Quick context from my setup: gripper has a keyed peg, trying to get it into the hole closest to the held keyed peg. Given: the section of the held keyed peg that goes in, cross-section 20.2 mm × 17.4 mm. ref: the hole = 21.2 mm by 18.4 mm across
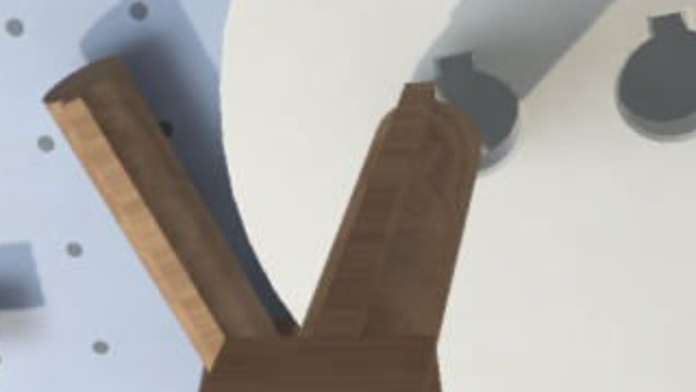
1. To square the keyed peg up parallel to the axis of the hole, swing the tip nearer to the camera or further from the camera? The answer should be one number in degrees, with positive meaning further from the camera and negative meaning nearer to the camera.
1
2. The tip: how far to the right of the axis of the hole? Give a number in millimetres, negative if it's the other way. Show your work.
Tip at (427, 149), hole at (466, 124)
Gap along the axis ≈ 10.0 mm
Pushed straight in, it lands at (425, 124)
Its miss has a component of 41.3 px to the left
Scale that way ≈ 6.06 px/mm
Offset = 41.3 / 6.06 = 6.8 mm
Final answer: -6.8
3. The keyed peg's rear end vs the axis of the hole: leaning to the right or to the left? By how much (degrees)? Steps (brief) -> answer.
Tip at (427, 149)
50 mm back along its center line: (374, 320)
If it were straight, that would be at (439, 307)
The difference has a component of 66.8 px to the left
At about 7.73 px/mm, that's 66.8 / 7.73 = 8.6 mm
Its rear end leans asin(8.6 / 50) = 10° that way, so its tip points to the right
Final answer: Left, 10°
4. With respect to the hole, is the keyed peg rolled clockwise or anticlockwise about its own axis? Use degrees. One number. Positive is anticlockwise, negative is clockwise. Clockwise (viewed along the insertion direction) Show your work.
Across its tip, its midline runs from (374, 151) to (480, 146)
Matched to the hole, that would run from (374, 154) to (480, 143)
So it's rolled about 4° clockwise
Final answer: -4
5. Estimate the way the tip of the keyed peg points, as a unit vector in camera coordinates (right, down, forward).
[0.19, -0.55, 0.81]
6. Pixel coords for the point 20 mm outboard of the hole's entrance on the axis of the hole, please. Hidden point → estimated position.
(474, 176)
